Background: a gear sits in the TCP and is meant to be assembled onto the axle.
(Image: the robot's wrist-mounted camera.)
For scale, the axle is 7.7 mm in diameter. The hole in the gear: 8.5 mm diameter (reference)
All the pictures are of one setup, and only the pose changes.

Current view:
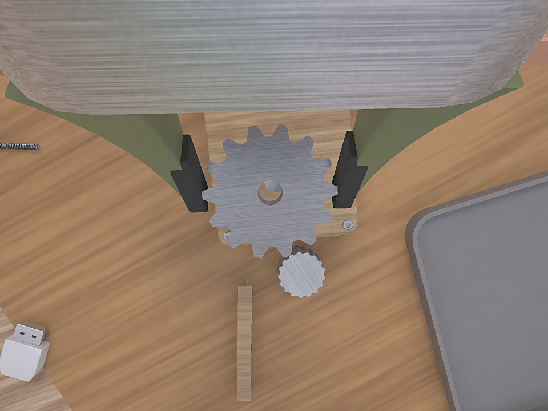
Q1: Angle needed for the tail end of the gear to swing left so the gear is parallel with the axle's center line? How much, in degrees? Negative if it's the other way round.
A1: -1
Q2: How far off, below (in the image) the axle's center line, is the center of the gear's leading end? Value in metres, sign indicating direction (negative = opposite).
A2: 0.0019
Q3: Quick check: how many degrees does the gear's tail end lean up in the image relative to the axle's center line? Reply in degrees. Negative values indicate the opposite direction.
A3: 0
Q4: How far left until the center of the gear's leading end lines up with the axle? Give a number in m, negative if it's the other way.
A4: -0.0018
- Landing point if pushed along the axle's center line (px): [269, 187]

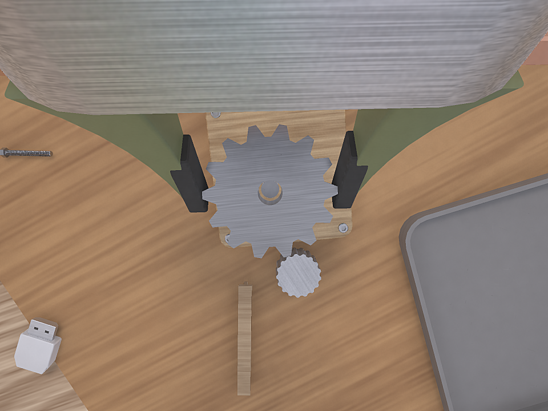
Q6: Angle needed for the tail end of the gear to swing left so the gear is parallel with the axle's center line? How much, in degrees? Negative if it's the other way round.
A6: 0
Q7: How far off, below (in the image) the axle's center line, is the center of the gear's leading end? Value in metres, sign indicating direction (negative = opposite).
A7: -0.0014
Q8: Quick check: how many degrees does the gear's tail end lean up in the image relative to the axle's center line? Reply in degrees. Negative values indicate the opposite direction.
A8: 0
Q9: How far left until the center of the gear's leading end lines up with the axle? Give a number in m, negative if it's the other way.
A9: -0.0001
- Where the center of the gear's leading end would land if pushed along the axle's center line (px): [269, 185]

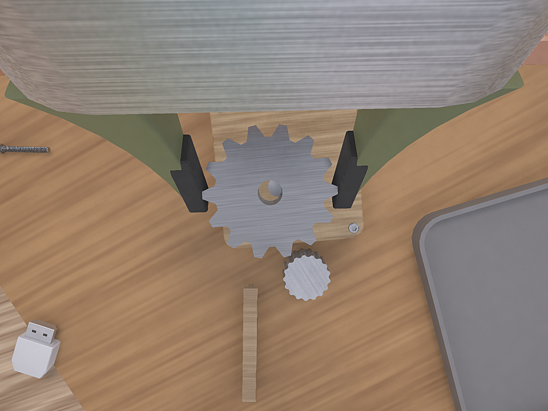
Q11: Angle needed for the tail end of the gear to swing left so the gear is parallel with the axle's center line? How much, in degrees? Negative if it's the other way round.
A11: 1
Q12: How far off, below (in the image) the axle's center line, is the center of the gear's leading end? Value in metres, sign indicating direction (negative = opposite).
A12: 0.0001
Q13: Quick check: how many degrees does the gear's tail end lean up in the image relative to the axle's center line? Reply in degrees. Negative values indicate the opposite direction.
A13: 0
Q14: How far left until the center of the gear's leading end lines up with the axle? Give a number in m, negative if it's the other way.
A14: -0.0030
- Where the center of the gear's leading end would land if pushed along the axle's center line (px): [270, 187]

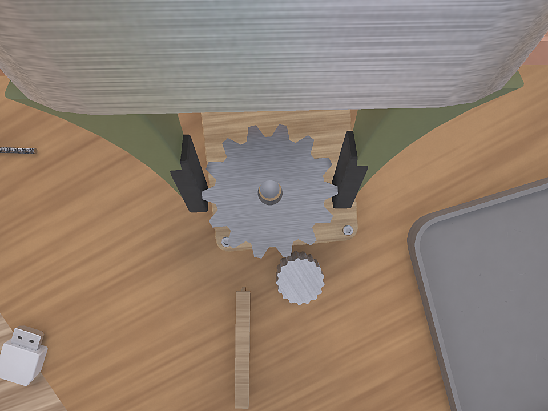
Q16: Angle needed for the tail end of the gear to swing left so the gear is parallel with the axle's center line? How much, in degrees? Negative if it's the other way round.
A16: 0
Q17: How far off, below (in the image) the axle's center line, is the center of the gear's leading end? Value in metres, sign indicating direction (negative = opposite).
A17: -0.0001
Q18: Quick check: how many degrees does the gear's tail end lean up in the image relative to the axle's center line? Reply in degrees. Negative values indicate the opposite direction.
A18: 0
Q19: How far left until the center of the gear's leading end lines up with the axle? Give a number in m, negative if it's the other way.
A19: 0.0001
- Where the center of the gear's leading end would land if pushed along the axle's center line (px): [270, 188]

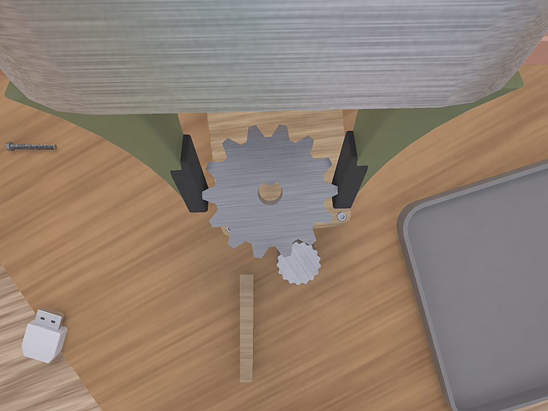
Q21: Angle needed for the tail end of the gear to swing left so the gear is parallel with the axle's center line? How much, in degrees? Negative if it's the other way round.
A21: 0
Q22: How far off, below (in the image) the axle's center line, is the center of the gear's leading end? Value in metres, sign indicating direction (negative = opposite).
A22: 0.0037
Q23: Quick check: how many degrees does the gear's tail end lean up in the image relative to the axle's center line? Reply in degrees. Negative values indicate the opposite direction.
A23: 0
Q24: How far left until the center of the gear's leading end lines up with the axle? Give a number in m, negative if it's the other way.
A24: 0.0001
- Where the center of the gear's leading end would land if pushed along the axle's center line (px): [269, 185]

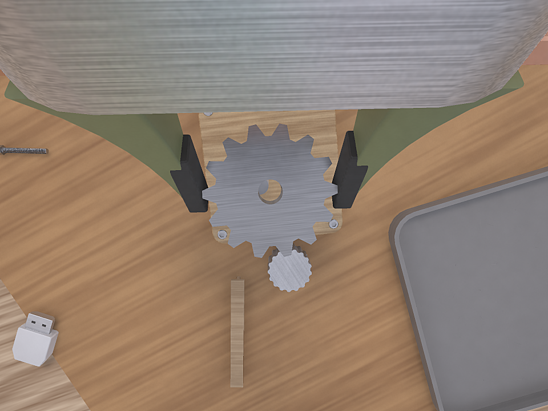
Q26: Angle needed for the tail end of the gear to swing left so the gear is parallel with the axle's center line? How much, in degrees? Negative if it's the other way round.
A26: 1
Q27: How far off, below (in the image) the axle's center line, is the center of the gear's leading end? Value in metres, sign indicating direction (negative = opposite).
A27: -0.0005
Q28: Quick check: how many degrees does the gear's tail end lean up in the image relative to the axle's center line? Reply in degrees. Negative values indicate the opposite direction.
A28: 2
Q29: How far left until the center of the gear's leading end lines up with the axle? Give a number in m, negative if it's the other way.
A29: 0.0044
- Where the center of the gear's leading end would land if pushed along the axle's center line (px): [269, 184]

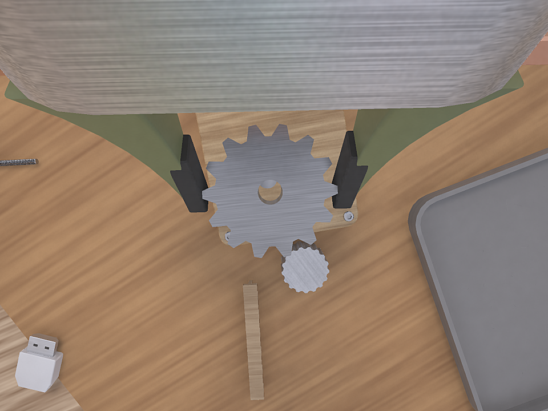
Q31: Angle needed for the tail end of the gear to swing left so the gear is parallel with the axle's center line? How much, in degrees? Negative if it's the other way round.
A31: 0
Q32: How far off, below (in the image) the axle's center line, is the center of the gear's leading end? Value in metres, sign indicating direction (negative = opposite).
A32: 0.0035
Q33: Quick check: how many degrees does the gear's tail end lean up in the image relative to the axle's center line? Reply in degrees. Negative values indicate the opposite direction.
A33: 1
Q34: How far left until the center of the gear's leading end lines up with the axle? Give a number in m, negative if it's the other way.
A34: 0.0010
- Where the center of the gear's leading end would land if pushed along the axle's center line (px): [269, 187]
